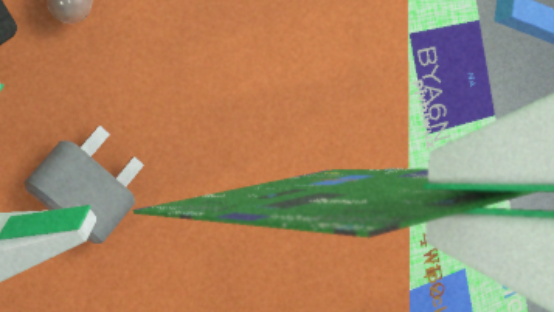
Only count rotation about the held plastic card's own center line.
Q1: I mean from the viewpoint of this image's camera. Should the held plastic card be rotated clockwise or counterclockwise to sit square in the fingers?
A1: clockwise
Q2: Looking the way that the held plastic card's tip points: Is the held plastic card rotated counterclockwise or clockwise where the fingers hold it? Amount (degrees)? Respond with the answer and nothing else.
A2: 12.0° counterclockwise
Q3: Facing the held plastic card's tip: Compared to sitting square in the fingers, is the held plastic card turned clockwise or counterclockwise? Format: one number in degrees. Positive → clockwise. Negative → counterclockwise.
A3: 12.0
